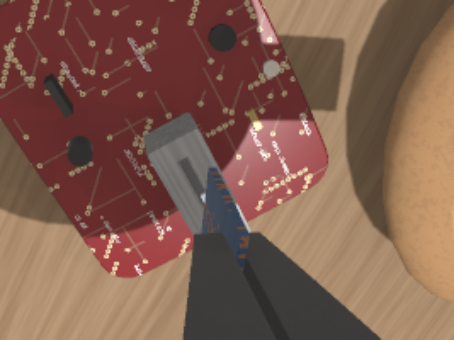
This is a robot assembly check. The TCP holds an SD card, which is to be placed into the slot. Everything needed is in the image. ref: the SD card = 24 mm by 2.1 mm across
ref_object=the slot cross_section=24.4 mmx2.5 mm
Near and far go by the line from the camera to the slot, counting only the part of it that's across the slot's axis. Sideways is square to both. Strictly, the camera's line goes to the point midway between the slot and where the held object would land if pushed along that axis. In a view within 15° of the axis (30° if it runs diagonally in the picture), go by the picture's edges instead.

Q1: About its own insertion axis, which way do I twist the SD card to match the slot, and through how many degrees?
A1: Counterclockwise, through 30.5 degrees.
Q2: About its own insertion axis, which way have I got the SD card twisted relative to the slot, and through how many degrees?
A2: Clockwise, through 30.5 degrees.
